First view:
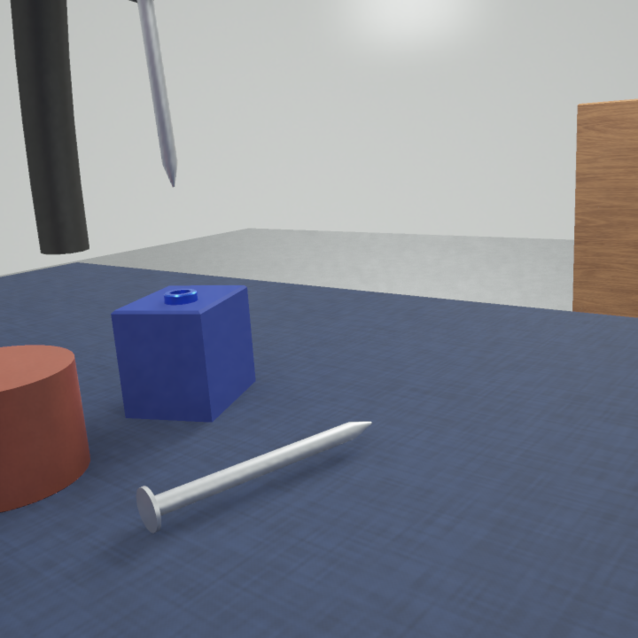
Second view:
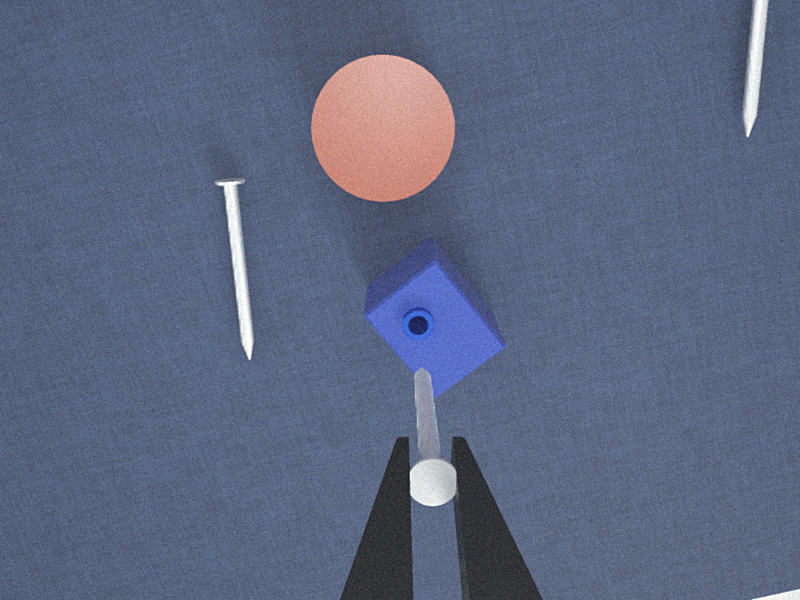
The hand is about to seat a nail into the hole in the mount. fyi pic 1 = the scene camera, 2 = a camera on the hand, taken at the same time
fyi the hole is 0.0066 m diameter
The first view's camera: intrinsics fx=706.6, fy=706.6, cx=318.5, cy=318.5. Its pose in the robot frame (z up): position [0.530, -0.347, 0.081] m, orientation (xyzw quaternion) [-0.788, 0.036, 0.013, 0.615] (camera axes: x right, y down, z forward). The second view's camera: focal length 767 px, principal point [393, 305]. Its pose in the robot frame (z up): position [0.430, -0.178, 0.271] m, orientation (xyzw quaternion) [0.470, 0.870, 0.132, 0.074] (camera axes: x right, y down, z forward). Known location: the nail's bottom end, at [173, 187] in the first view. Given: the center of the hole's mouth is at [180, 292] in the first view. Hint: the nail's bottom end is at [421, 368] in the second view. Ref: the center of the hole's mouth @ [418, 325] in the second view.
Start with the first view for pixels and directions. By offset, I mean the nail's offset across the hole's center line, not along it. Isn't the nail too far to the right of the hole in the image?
Yes

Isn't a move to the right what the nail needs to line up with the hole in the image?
No
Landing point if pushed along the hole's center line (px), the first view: [185, 291]
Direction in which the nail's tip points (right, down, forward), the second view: [0.00, -0.26, 0.97]

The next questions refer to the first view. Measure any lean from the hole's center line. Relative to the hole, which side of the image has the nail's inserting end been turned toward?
Right
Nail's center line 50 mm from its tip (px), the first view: [146, 9]
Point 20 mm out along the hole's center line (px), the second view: [420, 347]
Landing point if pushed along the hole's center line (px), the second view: [418, 330]
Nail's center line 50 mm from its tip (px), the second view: [429, 446]
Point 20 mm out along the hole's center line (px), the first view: [172, 228]
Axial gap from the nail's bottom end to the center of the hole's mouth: 32.2 mm

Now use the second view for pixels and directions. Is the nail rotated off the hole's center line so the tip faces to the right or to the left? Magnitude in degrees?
0°
